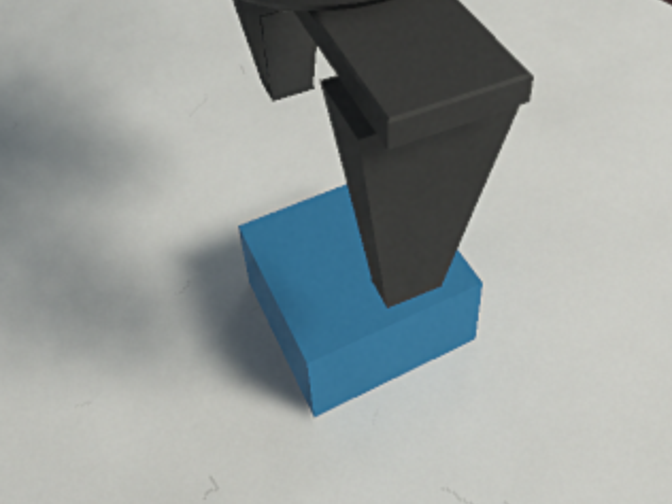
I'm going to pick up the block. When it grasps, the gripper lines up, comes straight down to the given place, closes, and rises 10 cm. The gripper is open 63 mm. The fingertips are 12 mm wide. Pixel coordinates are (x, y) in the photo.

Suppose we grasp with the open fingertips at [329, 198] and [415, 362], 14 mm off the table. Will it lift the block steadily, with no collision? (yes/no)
yes
